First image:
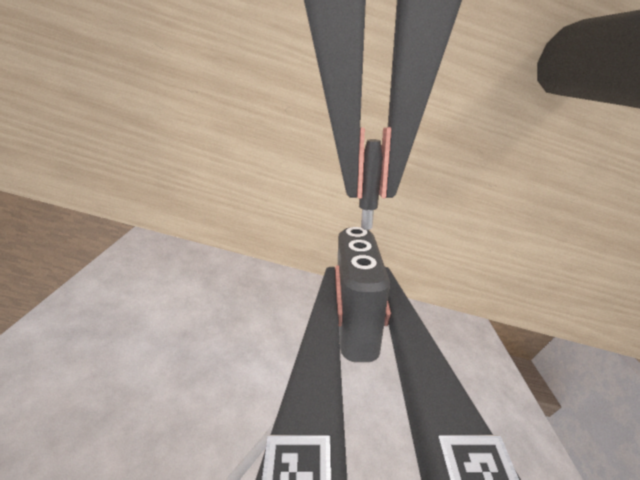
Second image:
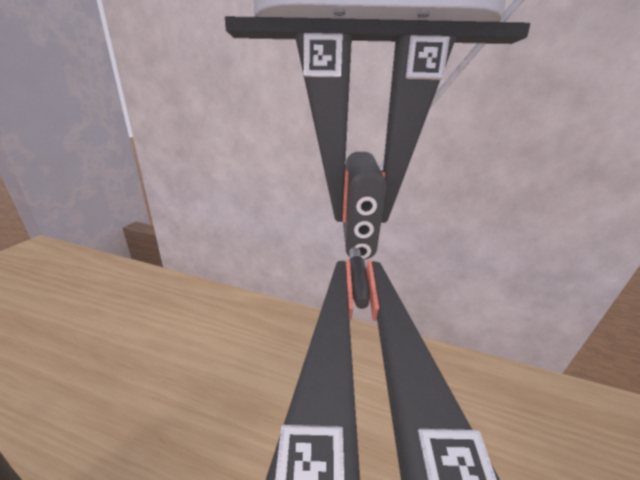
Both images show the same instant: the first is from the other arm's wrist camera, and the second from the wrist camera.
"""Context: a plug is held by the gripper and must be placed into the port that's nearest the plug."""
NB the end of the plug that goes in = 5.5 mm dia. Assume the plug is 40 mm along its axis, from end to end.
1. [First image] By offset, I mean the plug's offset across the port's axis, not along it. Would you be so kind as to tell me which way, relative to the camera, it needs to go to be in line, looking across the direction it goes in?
Away from the camera
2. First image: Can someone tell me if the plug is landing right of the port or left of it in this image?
It's landing right of it.
